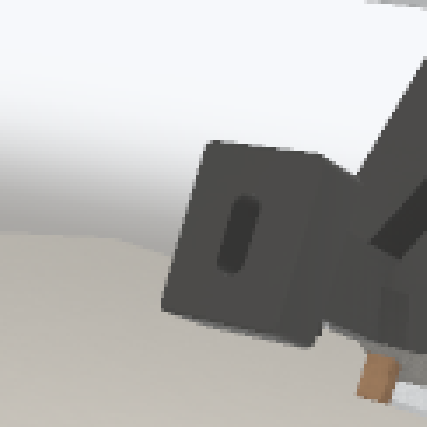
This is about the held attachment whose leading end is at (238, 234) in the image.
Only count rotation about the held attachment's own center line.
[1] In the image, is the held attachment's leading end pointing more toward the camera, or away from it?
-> Toward

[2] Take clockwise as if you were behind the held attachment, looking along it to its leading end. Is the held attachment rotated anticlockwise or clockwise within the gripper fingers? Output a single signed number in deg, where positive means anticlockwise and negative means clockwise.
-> -4.2
